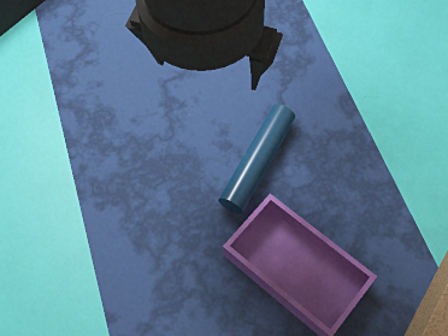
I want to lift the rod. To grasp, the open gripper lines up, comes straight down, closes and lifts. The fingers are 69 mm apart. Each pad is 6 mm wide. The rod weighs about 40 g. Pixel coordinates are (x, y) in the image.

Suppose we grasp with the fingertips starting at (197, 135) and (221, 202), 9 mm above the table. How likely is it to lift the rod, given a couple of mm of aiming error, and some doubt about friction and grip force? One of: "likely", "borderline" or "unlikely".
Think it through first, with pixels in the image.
Way in: a finger hits the rod at (224, 198).
Answer: unlikely
